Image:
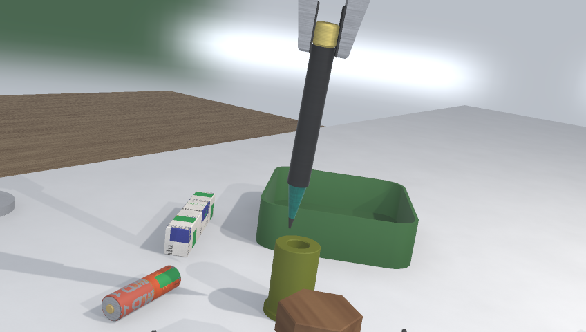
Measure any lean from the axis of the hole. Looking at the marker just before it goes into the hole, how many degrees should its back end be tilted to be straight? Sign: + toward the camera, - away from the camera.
-6°
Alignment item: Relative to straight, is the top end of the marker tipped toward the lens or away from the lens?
The top end is tipped 6° toward the lens.
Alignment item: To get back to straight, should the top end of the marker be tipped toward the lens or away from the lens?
The top end should be tipped 6° away from the lens.
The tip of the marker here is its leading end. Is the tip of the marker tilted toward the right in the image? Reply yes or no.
no
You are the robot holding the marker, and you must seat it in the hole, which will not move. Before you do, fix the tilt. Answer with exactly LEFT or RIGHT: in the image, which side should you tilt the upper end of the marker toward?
LEFT
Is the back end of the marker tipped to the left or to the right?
right
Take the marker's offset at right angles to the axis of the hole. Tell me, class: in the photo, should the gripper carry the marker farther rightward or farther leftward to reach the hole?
It should carry it farther rightward.
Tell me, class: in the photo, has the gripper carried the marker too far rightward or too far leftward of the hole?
It has carried it too far leftward.
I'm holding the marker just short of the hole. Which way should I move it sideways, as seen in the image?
Right.
